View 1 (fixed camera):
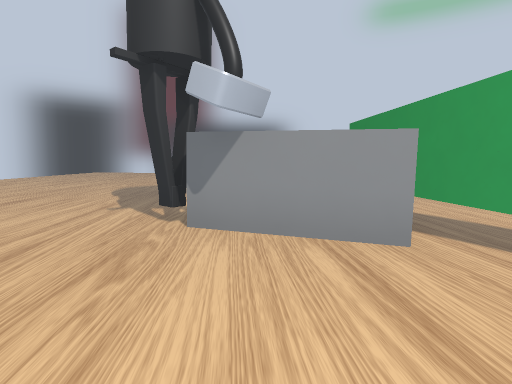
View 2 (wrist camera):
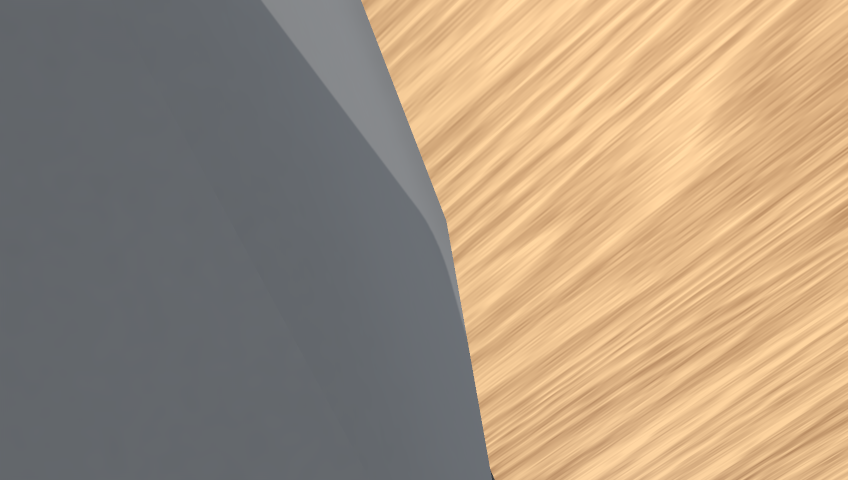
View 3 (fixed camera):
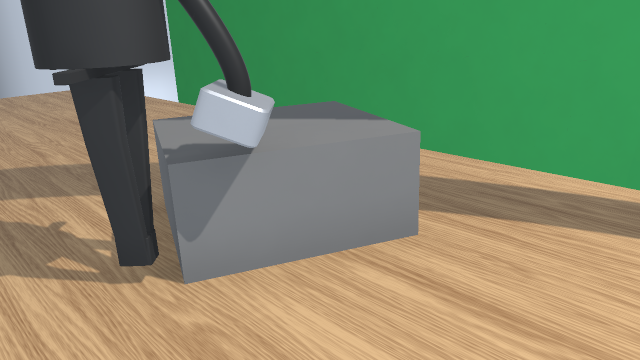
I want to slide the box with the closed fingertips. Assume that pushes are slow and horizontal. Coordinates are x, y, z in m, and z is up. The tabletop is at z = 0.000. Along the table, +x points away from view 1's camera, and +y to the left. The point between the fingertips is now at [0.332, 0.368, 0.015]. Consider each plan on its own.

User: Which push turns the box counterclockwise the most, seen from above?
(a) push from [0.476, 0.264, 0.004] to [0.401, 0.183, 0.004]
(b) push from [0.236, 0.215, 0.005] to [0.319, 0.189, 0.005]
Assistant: (b)

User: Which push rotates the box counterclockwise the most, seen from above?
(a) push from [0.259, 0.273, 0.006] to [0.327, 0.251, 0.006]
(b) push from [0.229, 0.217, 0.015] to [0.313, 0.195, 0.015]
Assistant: (b)

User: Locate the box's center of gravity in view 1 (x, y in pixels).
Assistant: [303, 179]

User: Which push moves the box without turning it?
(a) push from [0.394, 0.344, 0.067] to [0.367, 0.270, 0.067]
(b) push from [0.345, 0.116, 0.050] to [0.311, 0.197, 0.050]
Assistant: (a)

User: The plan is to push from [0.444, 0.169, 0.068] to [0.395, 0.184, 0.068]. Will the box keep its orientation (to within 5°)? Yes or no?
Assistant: No

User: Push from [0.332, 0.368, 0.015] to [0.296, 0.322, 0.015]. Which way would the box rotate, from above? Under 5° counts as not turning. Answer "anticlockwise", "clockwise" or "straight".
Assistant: anticlockwise
